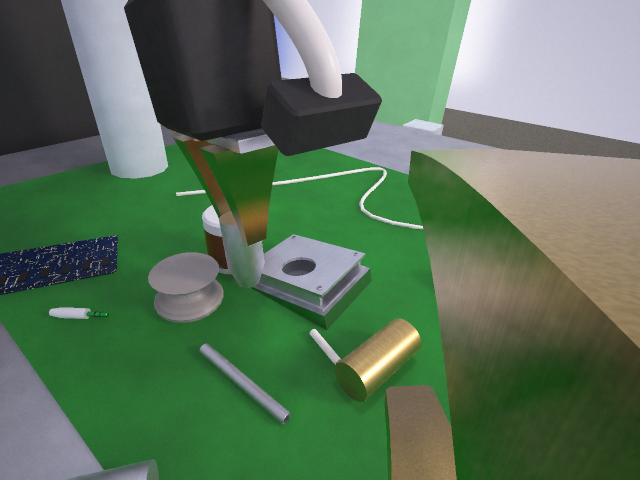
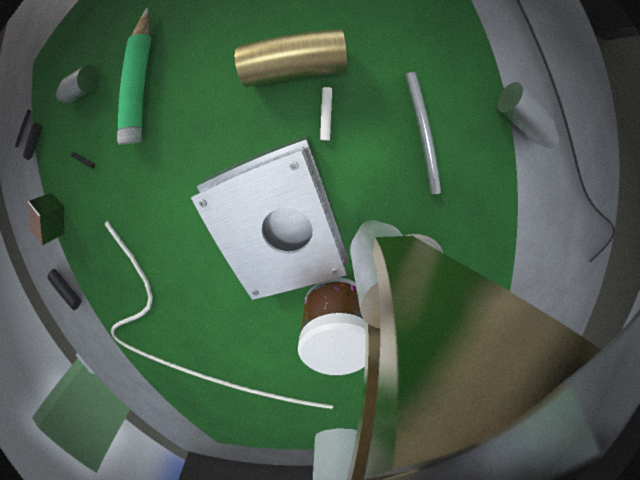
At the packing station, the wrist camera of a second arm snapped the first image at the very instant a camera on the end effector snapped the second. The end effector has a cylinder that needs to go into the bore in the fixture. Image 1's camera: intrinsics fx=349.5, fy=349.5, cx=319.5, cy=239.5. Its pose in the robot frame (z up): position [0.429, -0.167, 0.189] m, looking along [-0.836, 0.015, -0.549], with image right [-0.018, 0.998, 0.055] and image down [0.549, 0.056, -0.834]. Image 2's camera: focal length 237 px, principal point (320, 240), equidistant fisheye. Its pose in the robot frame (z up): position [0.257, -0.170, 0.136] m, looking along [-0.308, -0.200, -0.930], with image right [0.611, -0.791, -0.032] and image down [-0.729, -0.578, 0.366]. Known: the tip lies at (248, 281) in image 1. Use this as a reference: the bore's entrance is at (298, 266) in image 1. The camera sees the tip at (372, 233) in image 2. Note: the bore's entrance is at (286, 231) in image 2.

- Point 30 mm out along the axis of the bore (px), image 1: (294, 232)
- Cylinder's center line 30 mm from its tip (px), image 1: (243, 244)
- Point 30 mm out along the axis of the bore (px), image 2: (279, 265)
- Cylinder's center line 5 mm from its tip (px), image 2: (373, 238)
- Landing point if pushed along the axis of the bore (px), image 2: (369, 227)
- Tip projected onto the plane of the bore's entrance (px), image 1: (250, 289)

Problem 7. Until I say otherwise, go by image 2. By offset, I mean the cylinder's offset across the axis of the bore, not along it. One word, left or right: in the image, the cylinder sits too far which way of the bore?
right

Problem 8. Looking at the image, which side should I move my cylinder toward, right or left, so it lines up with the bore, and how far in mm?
Left, 42.9 mm

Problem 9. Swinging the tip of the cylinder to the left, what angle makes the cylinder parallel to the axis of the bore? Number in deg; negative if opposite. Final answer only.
1.6

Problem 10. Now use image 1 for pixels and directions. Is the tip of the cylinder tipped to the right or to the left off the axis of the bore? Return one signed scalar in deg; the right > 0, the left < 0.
-2.4

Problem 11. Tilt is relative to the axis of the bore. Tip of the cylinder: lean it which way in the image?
Right
